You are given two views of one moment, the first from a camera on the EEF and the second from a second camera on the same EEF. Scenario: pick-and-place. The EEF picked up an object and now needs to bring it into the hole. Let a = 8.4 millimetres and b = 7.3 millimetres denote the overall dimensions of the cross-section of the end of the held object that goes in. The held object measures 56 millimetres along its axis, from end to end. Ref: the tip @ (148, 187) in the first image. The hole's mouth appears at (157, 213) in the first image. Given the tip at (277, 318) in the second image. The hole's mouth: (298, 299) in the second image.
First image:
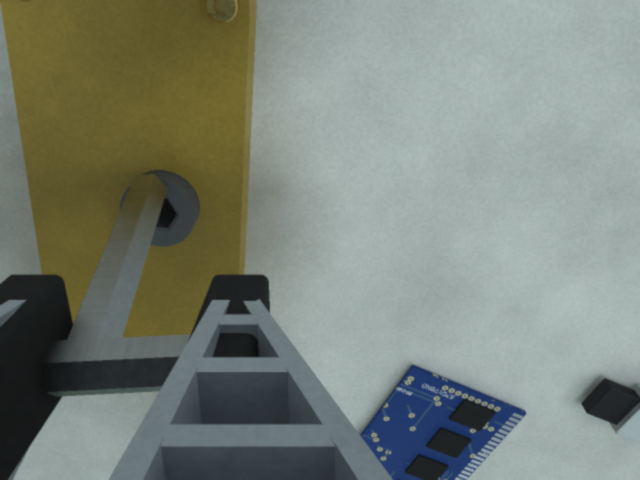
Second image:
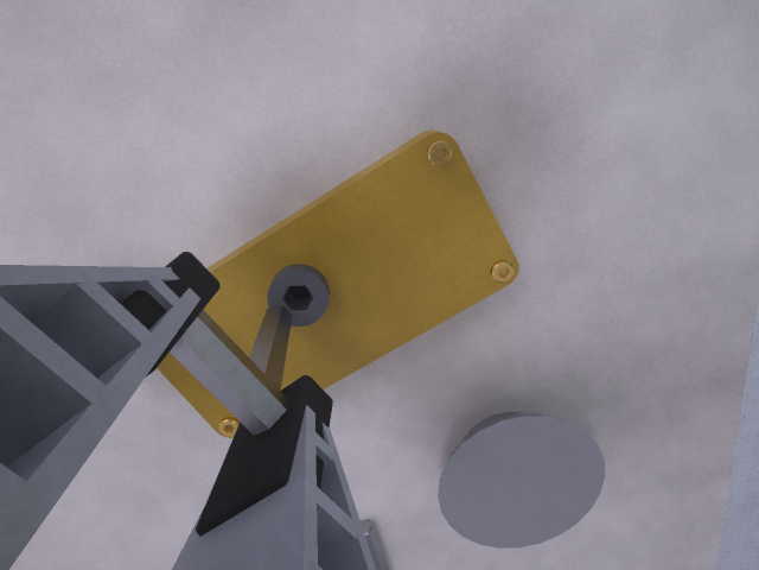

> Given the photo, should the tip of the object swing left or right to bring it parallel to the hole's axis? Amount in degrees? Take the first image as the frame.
4° right

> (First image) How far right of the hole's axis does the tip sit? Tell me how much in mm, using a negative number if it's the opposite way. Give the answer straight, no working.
-0.3

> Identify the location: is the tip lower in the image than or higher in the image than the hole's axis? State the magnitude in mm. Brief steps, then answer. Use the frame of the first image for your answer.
Tip at (148, 187), hole at (157, 213)
Gap along the axis ≈ 2.5 mm
Pushed straight in, it lands at (151, 183)
Its miss has a component of 30.6 px up in the image
Scale that way ≈ 4.07 px/mm
Offset = 30.6 / 4.07 = 7.5 mm
Final answer: 7.5 mm higher

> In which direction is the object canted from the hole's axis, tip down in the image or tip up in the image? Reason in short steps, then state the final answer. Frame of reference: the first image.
Tip at (148, 187)
50 mm back along its center line: (86, 360)
If it were straight, that would be at (47, 321)
The difference has a component of 43.4 px down in the image
At about 5.74 px/mm, that's 43.4 / 5.74 = 7.6 mm
Its tail end leans asin(7.6 / 50) = 9° that way, so its tip points up in the image
Final answer: up
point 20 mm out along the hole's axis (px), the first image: (130, 255)
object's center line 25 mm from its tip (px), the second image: (269, 349)
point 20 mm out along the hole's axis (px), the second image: (289, 330)
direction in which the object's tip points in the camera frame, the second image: [-0.14, -0.21, 0.97]
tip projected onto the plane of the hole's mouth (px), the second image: (278, 315)
